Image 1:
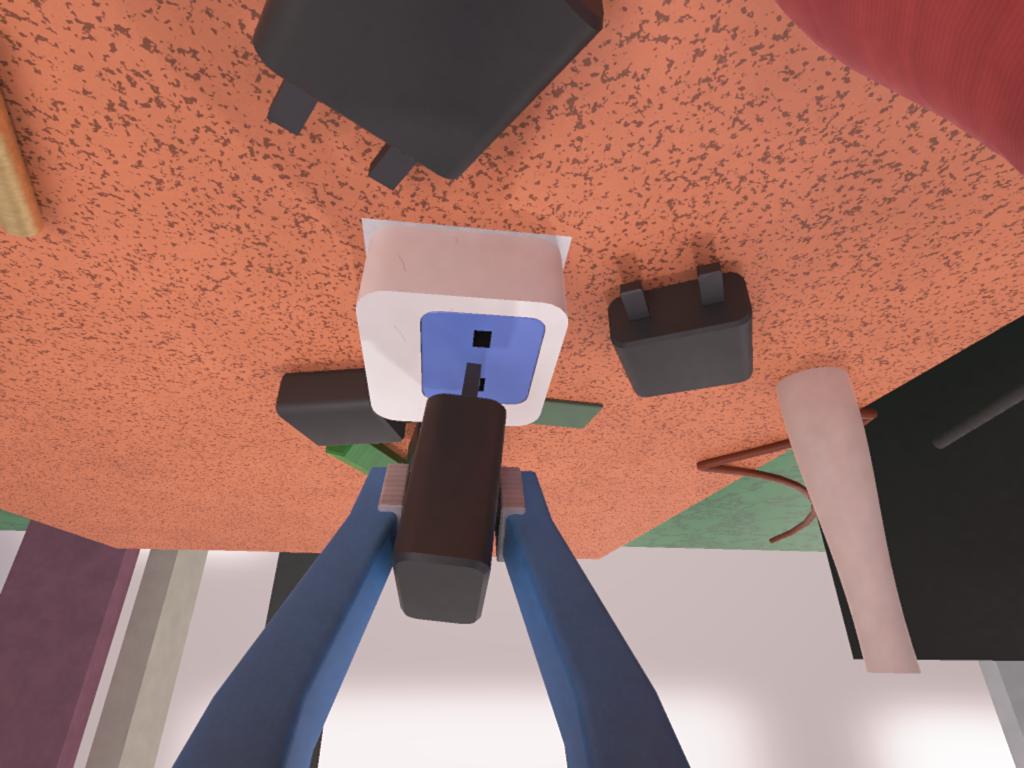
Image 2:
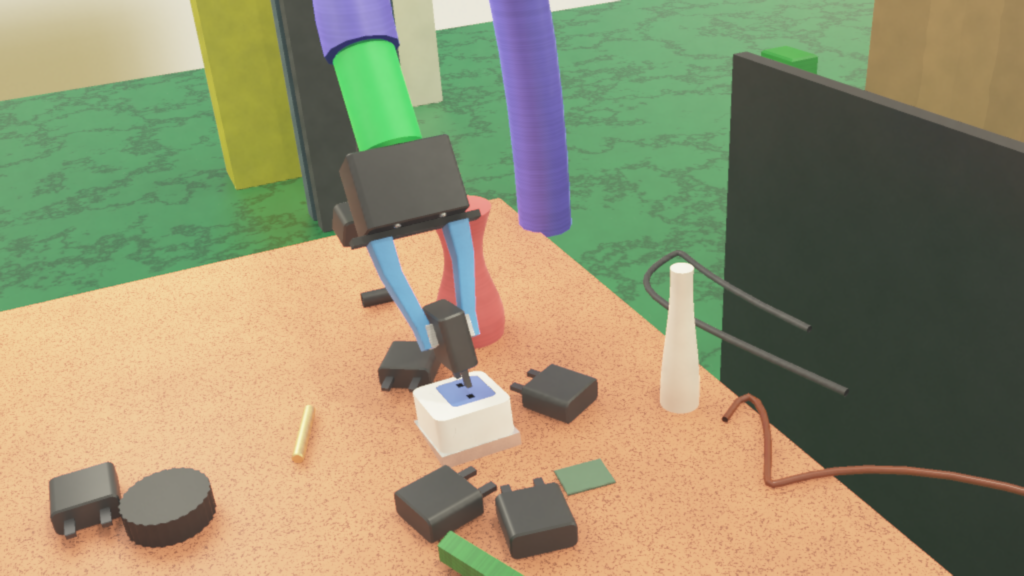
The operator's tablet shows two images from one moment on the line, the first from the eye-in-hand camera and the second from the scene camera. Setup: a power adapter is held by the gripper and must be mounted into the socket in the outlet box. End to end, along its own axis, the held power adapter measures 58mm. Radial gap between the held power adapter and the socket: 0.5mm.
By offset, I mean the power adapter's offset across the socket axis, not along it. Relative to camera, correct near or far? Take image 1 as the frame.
Near
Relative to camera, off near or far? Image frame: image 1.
Far
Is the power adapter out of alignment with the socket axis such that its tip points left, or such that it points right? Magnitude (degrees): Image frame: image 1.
Right, 6°
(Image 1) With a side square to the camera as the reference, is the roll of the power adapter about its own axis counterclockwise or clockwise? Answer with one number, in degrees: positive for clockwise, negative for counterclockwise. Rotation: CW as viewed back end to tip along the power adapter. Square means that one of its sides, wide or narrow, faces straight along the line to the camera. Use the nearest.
-3
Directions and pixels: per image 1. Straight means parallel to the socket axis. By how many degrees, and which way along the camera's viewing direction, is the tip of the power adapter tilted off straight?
3° away from the camera
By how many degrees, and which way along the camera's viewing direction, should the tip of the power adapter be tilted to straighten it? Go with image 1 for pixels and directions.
3° toward the camera
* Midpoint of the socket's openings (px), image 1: (479, 363)
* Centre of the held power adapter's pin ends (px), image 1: (472, 393)
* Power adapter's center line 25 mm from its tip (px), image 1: (460, 468)
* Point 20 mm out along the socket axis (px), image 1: (477, 420)
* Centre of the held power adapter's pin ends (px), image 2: (463, 382)
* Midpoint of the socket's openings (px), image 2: (465, 390)
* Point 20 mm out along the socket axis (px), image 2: (461, 365)
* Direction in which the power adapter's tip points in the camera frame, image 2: [0.24, 0.92, 0.32]
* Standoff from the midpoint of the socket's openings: 0.87 cm
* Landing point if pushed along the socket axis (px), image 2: (464, 393)
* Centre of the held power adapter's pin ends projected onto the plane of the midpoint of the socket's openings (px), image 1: (472, 369)
